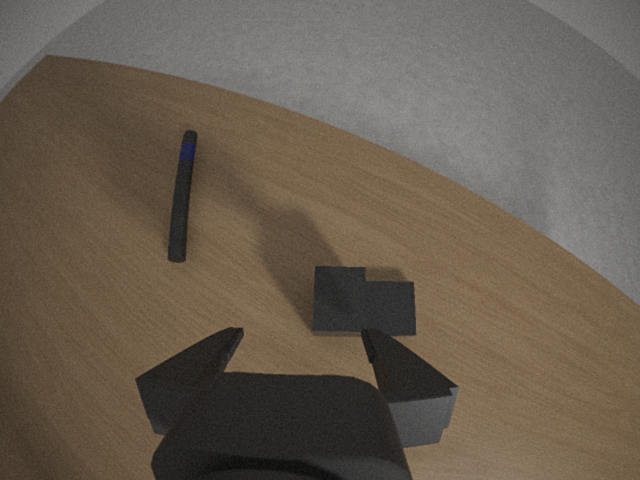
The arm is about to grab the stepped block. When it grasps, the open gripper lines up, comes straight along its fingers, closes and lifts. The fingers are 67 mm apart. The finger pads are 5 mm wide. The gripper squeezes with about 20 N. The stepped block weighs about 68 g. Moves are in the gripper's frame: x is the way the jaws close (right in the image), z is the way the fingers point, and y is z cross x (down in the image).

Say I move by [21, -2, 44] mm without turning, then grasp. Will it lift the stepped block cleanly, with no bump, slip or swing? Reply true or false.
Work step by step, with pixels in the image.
Open fingertips: [287, 303] and [381, 302]
Their height above the table: 18 mm
Way in: clear.
The fingers overlap it by 31 mm from their tips.
Width at the pads: 32 mm
Once gripped, the pads press on it head-on.
Weight: about 68 g
Center of mass: [349, 305]
The pads can hold that.
Answer: true
